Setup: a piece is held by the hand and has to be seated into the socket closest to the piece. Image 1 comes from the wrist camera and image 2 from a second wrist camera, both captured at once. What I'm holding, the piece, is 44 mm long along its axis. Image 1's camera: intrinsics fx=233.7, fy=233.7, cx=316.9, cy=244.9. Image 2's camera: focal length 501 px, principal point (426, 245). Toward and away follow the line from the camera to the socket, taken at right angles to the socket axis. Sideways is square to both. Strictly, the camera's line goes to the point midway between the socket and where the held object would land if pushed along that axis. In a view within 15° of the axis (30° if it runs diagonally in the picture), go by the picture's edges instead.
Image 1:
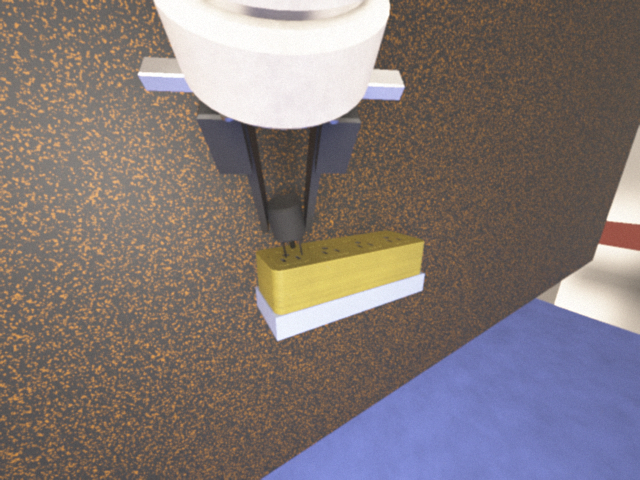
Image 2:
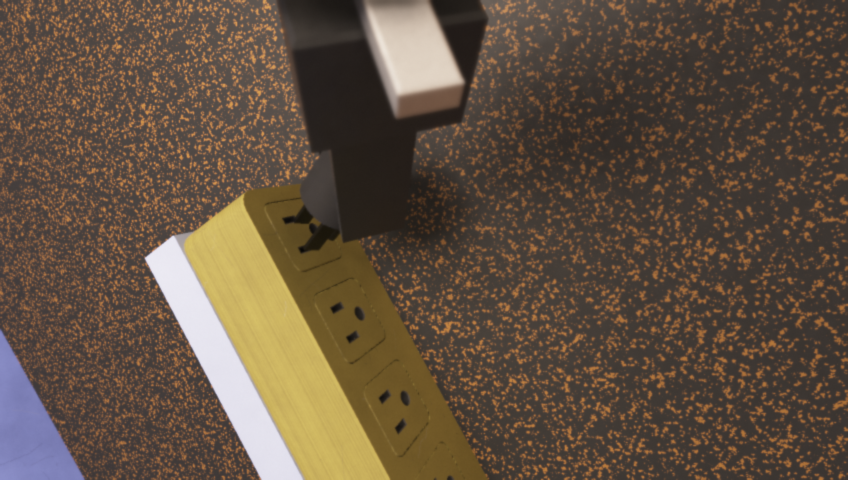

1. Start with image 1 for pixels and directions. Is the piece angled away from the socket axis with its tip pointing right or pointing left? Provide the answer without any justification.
right
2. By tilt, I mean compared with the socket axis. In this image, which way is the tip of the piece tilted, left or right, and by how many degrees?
Right, 8 degrees
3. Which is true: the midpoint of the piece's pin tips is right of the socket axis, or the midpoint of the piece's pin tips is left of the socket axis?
right
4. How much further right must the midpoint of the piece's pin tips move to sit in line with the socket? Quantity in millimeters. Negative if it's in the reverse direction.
-4.4
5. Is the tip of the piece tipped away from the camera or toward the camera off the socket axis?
away
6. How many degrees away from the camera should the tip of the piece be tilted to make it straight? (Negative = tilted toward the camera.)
-15°
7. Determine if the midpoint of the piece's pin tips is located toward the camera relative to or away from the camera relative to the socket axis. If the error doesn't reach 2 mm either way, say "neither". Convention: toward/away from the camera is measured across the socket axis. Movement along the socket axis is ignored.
neither
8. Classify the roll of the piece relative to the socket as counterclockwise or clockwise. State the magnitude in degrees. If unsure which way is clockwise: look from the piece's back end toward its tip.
21° clockwise
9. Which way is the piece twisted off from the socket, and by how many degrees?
Clockwise, 21°
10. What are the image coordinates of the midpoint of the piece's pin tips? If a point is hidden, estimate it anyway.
(293, 251)
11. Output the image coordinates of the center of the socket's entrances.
(288, 257)
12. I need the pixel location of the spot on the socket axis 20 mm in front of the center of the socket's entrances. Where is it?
(287, 233)
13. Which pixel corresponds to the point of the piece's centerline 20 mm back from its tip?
(289, 230)
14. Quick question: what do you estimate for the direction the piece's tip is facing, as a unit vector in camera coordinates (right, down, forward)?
[0.12, 0.84, 0.53]
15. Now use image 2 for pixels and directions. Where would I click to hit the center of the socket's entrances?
(305, 232)
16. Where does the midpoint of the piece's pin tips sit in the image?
(317, 236)
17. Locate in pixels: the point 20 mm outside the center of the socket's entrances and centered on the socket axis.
(341, 208)
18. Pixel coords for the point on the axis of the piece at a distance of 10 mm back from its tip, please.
(329, 220)
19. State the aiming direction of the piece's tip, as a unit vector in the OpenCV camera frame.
[-0.58, 0.59, 0.56]
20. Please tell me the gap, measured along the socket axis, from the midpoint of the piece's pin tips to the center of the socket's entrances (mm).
4.9
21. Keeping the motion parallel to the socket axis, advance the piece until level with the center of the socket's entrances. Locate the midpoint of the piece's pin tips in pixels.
(308, 242)
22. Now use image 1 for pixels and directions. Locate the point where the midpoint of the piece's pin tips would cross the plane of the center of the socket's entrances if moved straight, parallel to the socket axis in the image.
(293, 256)
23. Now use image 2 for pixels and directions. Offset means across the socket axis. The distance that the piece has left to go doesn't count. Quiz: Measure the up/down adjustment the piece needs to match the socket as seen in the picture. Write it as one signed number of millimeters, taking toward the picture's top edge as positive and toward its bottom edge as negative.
+3.8 mm
